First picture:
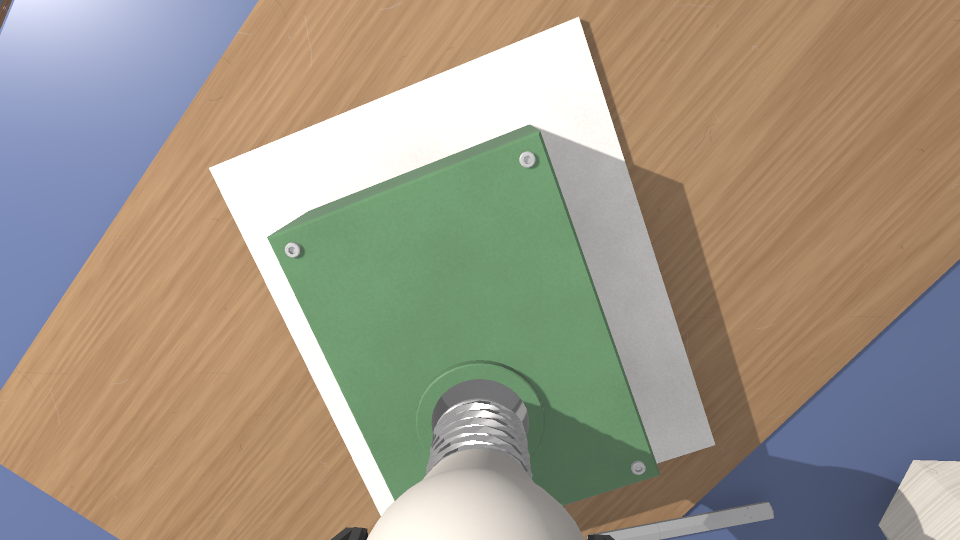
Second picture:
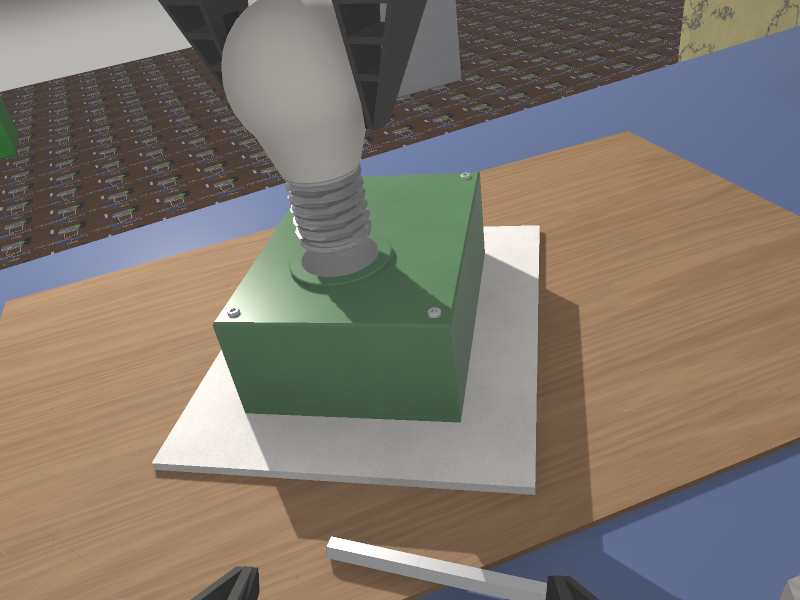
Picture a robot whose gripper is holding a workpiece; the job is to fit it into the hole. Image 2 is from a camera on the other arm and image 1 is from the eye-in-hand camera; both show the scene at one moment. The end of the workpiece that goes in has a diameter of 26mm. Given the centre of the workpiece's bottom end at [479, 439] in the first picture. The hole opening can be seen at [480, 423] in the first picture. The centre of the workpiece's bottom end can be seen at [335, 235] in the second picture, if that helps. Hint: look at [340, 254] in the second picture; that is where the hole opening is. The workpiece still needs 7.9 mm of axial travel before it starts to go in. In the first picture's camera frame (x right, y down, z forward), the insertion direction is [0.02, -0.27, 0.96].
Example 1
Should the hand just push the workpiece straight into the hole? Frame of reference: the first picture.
Yes. It's lined up and straight, so guide it straight in.
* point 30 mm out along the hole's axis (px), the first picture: [478, 488]
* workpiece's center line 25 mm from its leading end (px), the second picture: [321, 167]
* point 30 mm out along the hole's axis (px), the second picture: [323, 176]
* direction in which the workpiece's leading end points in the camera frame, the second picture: [0.13, 0.81, 0.57]
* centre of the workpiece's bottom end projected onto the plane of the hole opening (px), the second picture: [339, 255]
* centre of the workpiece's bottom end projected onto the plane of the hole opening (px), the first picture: [479, 424]
